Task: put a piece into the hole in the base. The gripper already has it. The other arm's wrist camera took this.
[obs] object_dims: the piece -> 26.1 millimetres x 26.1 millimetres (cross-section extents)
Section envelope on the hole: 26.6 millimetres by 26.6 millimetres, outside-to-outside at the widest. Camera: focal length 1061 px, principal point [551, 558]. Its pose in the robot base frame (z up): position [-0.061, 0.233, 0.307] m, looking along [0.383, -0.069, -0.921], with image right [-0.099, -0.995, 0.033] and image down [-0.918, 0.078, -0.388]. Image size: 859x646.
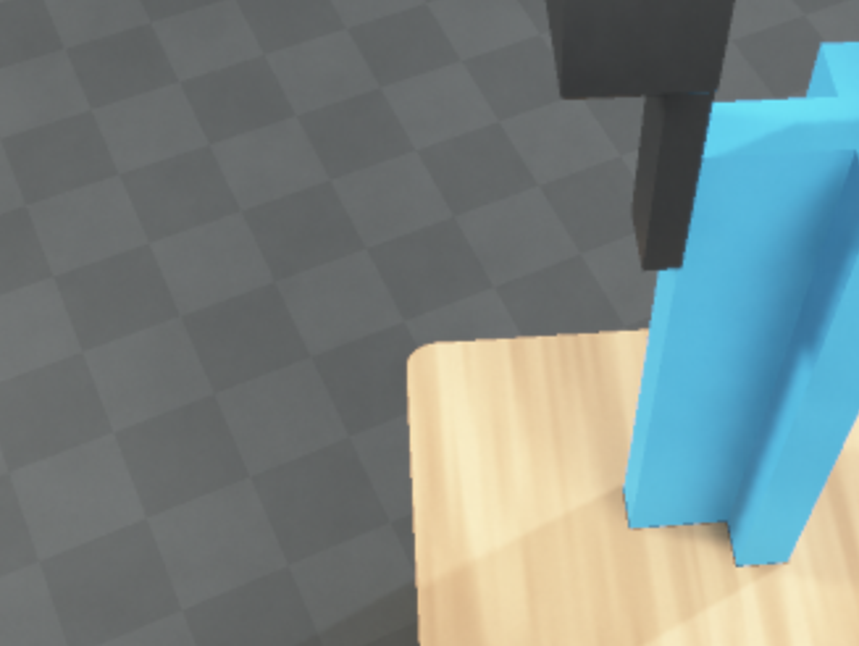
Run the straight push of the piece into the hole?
Yes. It's lined up and straight, so slide it straight in.

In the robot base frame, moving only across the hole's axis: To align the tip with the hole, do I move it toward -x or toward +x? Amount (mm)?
+x, 0.2 mm

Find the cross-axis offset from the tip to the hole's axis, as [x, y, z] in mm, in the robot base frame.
[0.2, 0.0, 0.0]

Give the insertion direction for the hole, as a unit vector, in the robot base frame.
[-0.09, 0.00, -1.00]

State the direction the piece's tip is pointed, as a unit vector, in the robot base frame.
[-0.09, 0.00, -1.00]

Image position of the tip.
[700, 502]

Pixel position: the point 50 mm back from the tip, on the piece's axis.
[755, 312]

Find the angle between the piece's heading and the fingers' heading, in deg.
0°

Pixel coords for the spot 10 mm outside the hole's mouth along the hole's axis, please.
[708, 471]

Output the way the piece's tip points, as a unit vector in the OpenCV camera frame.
[-0.02, 0.46, 0.89]

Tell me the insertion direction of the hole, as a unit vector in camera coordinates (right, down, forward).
[-0.02, 0.46, 0.89]

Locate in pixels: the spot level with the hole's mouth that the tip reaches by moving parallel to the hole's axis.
[700, 503]

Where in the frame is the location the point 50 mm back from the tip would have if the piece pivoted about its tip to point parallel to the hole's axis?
[755, 312]
